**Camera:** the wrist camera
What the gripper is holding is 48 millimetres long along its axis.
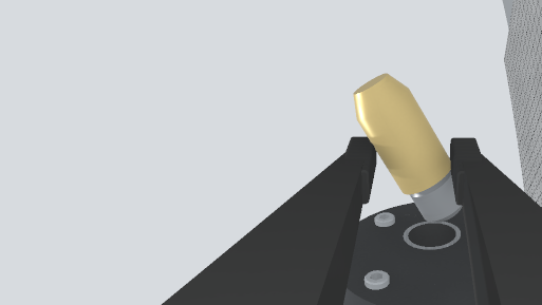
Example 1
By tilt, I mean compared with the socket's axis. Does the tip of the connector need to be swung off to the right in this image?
No.
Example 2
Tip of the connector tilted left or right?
Right
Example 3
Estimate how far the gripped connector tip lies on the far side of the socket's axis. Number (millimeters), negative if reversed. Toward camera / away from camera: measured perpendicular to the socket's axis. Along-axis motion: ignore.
2.5
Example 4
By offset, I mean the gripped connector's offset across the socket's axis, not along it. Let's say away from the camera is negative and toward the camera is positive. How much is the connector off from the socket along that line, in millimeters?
-2.5 mm
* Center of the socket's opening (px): (432,234)
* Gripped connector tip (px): (447,211)
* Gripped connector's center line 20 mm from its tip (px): (417,160)
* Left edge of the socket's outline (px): (408,235)
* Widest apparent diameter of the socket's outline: 48 px
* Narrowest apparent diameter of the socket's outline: 24 px
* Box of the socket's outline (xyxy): [408, 223, 456, 247]
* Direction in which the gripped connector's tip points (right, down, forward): [0.52, 0.83, 0.22]
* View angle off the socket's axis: 60 degrees
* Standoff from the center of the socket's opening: 6.8 mm
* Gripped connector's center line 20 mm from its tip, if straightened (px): (445,152)
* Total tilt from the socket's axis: 26 degrees
